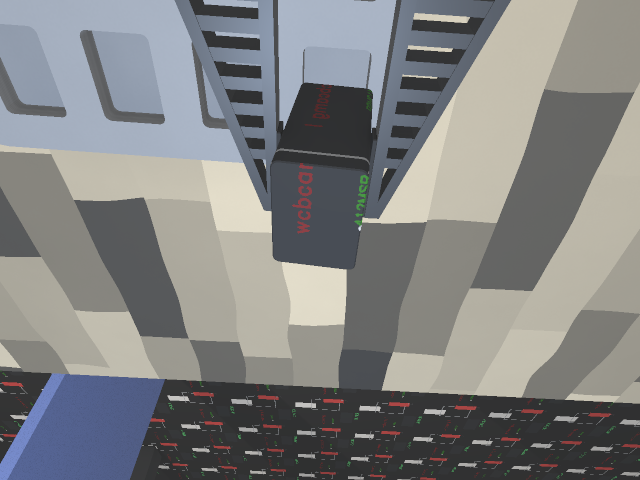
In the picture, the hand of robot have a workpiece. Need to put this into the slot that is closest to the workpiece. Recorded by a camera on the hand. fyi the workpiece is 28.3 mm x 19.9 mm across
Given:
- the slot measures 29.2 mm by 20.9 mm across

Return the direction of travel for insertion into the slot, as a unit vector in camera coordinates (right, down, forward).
[0.05, -0.67, 0.74]
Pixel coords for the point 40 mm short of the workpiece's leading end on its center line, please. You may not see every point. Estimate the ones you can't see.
[316, 217]
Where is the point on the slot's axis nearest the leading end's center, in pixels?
[332, 123]
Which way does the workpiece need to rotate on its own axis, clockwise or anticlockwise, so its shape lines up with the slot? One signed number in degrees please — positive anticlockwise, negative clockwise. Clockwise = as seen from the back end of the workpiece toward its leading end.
0
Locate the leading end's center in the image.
[333, 133]
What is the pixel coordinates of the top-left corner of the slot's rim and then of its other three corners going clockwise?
[303, 45], [372, 50], [361, 138], [301, 134]
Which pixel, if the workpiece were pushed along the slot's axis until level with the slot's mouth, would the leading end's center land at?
[334, 104]
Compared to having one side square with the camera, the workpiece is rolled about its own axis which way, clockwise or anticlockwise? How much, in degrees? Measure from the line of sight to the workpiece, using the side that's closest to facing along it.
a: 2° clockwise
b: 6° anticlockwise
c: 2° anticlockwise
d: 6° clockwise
b
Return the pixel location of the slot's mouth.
[334, 95]
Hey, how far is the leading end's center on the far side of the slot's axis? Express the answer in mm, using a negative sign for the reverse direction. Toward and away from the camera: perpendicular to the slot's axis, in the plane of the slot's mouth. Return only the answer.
3.0
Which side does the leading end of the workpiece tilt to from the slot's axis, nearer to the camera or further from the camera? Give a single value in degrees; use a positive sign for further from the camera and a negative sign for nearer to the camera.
0
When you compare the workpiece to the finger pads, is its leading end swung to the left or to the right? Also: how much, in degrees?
right, 4°
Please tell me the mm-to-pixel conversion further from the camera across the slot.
3.0
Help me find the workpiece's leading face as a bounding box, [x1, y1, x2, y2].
[298, 81, 373, 177]
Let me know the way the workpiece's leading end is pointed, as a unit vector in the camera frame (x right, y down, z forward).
[0.11, -0.66, 0.74]
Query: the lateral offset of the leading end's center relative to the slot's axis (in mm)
3.0 mm
